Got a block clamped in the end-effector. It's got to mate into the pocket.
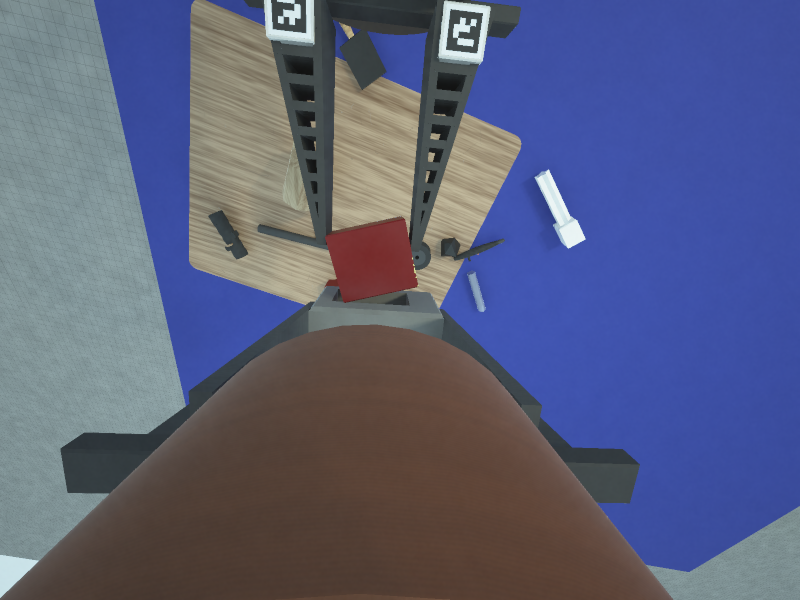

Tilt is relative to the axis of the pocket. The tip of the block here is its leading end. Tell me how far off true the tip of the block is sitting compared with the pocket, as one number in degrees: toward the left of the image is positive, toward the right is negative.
-16°
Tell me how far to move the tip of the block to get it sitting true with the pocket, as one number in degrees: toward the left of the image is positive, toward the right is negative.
16°
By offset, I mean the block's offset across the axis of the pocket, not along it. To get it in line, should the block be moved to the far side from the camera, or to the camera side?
To the far side from the camera, 3.6 mm.
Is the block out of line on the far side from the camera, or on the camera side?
On the camera side, 3.6 mm.
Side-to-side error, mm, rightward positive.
4.8 mm
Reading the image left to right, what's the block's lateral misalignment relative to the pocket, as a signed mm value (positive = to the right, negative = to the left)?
+4.8 mm
